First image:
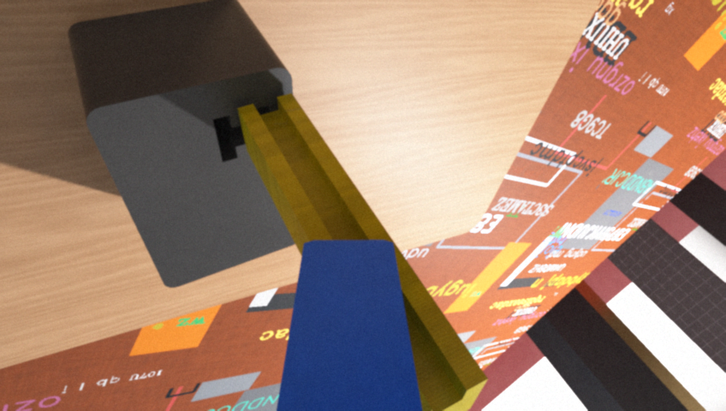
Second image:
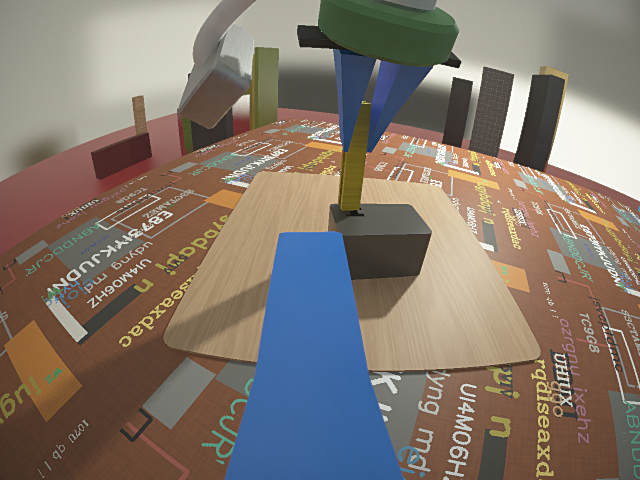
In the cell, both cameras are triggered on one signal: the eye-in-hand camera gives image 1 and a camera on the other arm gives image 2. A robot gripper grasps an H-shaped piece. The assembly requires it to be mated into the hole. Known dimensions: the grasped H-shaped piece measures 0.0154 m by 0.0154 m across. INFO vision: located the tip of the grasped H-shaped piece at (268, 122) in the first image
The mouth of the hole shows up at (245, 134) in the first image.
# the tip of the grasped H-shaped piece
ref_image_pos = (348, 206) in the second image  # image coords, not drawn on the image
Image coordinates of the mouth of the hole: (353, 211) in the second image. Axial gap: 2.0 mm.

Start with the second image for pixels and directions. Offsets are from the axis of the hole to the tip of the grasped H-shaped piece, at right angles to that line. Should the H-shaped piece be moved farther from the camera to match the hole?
No
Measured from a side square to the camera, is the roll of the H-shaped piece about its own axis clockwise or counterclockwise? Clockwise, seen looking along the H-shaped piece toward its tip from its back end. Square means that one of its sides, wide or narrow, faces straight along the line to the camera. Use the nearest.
Counterclockwise
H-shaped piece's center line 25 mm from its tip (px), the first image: (303, 180)
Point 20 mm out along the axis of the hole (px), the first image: (269, 180)
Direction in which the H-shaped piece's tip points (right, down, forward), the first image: [-0.46, -0.68, 0.57]
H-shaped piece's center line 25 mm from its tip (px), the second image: (351, 178)
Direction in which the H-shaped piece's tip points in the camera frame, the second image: [-0.05, 0.84, 0.54]
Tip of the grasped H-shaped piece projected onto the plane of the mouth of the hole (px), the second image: (348, 208)
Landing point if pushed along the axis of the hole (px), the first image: (266, 118)
